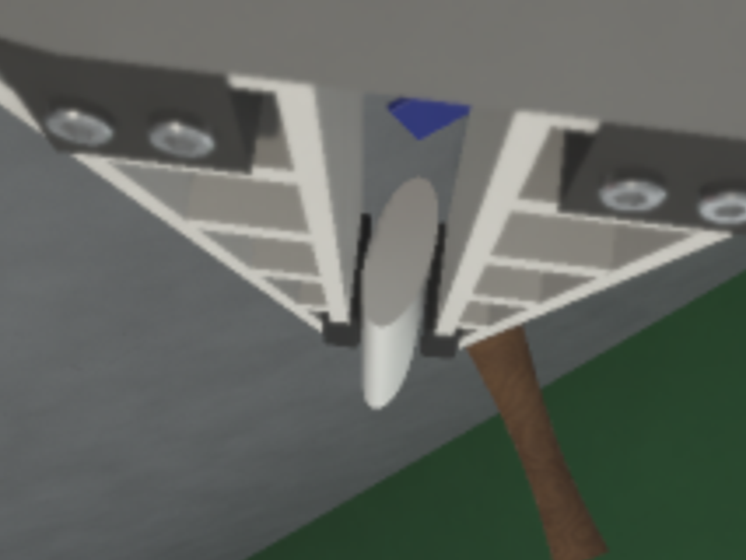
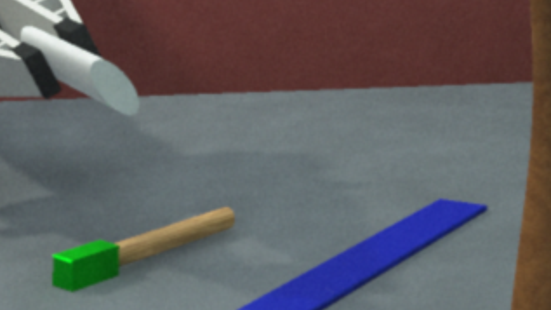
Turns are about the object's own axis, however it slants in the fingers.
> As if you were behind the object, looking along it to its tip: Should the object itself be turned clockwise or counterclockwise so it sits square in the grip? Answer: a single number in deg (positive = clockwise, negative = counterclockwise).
-10.1

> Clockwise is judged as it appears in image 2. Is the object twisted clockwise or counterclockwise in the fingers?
counterclockwise
